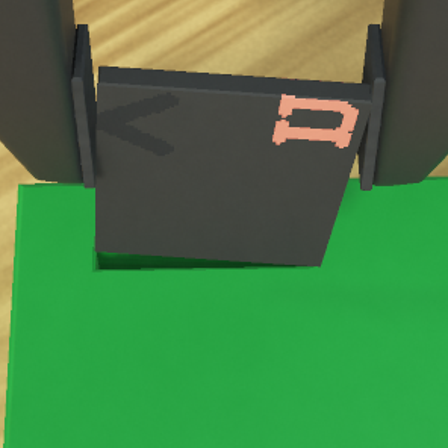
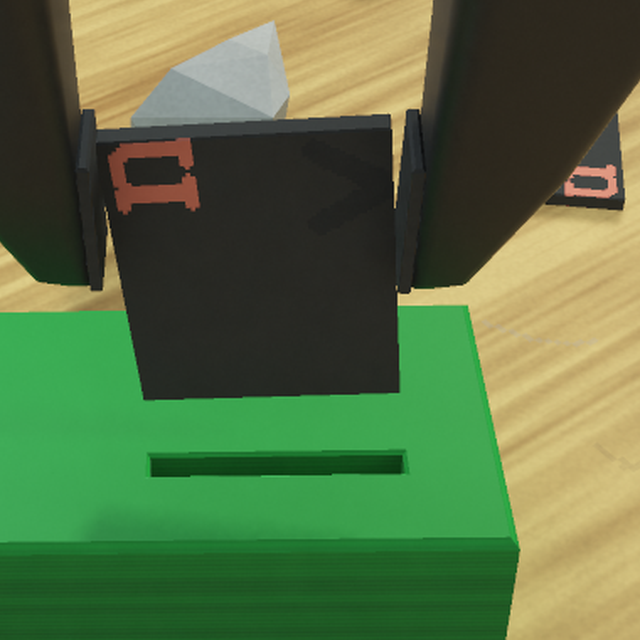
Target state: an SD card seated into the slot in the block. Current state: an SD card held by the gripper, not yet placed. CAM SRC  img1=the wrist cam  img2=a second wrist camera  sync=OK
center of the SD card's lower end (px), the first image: (207, 251)
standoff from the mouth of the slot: 7 mm
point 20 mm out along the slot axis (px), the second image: (278, 309)
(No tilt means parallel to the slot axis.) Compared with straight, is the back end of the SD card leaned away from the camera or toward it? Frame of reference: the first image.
Away from the camera
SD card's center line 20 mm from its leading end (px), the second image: (253, 235)
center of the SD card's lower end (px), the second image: (270, 389)
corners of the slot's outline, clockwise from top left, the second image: (150, 455), (402, 452), (405, 471), (149, 474)
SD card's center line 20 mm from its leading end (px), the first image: (223, 154)
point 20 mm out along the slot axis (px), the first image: (201, 176)
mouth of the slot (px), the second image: (276, 463)
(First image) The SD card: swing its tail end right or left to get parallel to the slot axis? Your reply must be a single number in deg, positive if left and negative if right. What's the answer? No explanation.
5
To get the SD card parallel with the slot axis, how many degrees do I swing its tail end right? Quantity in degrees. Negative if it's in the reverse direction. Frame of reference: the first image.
-5
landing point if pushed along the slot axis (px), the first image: (208, 277)
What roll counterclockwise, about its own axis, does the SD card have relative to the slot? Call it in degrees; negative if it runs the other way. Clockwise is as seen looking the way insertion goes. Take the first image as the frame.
-3
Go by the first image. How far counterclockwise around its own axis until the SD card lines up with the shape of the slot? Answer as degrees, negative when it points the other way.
3
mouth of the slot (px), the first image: (203, 256)
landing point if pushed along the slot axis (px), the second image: (270, 443)
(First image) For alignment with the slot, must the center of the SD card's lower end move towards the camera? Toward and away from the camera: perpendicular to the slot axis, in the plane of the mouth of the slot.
no
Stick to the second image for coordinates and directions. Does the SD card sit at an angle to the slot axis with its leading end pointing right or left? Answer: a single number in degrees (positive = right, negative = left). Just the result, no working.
5
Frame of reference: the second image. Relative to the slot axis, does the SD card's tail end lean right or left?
left
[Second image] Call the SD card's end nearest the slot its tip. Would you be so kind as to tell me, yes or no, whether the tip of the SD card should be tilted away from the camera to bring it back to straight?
No
